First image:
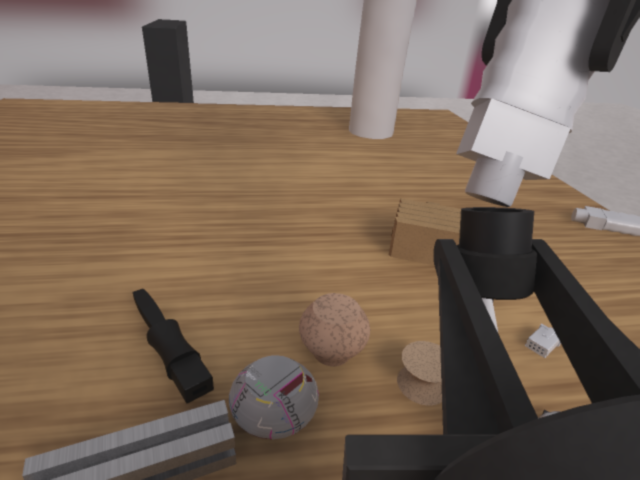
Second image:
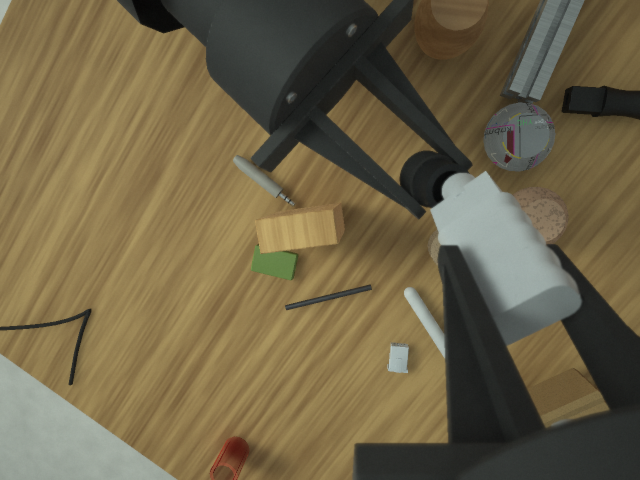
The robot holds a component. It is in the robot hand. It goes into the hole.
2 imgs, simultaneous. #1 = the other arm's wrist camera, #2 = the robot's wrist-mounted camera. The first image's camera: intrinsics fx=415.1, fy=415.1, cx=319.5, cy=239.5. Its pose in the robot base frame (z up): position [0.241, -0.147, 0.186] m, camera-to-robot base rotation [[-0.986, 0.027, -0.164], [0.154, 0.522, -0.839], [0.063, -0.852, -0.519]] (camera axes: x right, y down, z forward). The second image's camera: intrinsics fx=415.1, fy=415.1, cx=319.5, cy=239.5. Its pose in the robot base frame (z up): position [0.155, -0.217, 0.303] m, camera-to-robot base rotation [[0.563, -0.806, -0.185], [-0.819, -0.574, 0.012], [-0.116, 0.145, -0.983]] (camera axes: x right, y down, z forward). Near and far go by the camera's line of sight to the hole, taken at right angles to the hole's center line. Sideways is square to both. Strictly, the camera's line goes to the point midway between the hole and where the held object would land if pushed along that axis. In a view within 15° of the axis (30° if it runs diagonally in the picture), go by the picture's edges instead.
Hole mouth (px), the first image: (496, 209)
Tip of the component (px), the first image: (487, 199)
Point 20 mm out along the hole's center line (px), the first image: (501, 139)
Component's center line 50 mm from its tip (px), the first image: (554, 30)
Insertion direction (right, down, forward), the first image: [0.00, 0.99, 0.16]
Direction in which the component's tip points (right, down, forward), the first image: [-0.34, 0.94, 0.11]
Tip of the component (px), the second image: (459, 187)
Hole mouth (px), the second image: (449, 188)
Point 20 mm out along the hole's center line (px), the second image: (477, 202)
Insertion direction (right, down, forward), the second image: [-0.20, -0.35, 0.91]
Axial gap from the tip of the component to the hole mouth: 2.9 mm
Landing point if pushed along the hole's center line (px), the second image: (455, 186)
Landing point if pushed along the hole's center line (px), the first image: (486, 209)

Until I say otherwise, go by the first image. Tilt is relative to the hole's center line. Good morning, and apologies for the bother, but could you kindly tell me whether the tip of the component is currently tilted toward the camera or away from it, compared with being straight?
Toward

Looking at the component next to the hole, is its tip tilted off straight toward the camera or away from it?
Its tip is tilted off toward the camera.

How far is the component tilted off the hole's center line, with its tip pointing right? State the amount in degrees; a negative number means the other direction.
-17

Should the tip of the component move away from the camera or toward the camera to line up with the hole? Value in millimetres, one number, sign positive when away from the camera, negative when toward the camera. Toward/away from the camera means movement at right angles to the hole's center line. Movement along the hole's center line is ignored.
-0.2

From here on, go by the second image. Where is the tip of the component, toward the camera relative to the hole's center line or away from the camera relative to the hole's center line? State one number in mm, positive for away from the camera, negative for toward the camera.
+1.9

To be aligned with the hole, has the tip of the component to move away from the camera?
No
